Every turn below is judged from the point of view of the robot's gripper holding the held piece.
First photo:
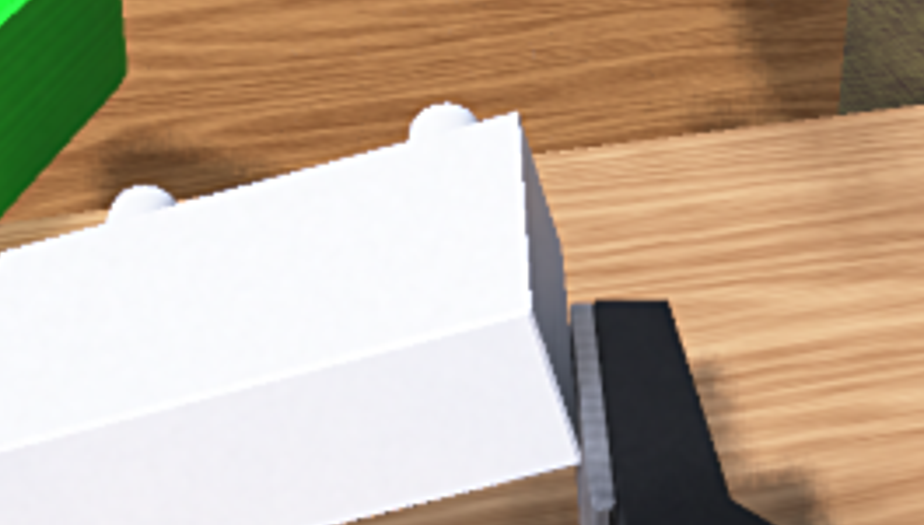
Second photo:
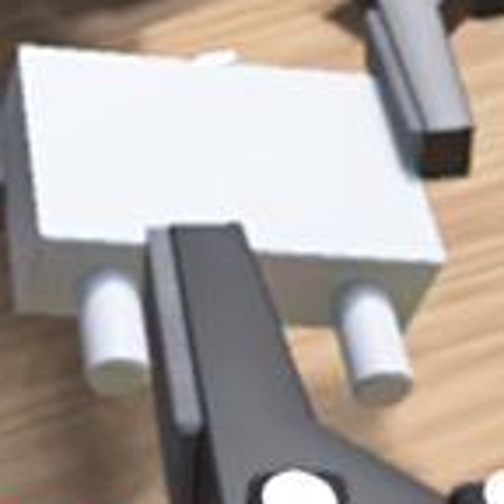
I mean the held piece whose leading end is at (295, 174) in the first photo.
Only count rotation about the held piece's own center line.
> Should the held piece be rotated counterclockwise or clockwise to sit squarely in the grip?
Clockwise
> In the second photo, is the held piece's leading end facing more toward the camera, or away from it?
Toward
